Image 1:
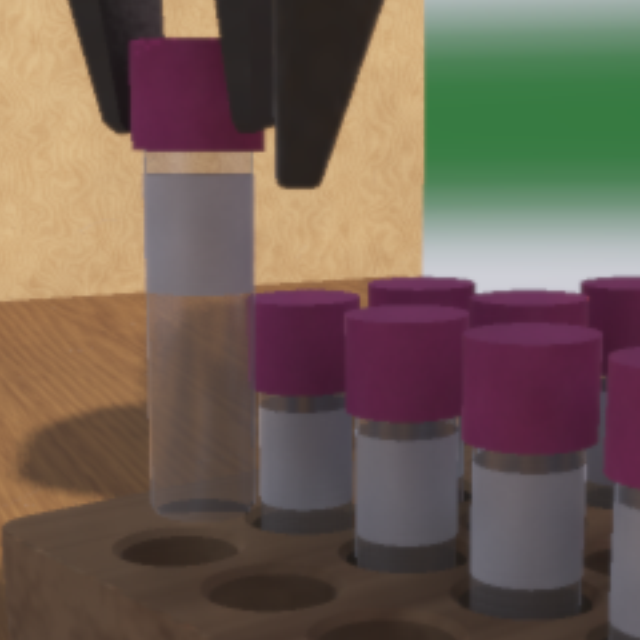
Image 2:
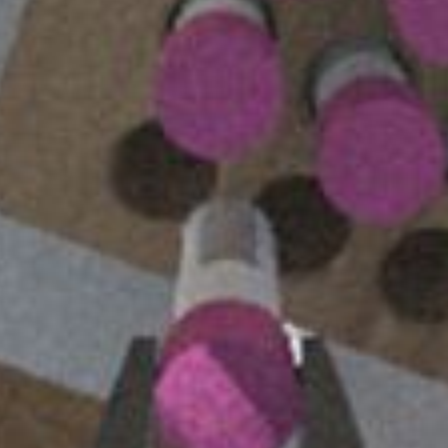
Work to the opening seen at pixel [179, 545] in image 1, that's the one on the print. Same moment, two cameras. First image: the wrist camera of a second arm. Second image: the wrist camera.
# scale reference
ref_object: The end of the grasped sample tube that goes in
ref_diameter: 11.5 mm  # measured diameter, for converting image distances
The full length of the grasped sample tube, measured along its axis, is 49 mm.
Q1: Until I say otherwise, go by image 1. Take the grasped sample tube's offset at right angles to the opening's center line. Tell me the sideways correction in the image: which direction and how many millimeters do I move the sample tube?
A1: Left, 2.9 mm
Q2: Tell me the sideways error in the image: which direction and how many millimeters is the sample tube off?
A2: Right, 2.9 mm
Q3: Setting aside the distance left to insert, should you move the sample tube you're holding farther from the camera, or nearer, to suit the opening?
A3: Farther
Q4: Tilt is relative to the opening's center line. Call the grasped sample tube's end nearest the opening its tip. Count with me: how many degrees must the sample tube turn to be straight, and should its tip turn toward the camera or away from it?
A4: 2 degrees, away from the camera.
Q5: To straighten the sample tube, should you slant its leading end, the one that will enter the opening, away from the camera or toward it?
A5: away
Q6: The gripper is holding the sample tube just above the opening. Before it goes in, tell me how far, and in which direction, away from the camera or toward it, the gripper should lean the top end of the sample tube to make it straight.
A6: 2 degrees, toward the camera
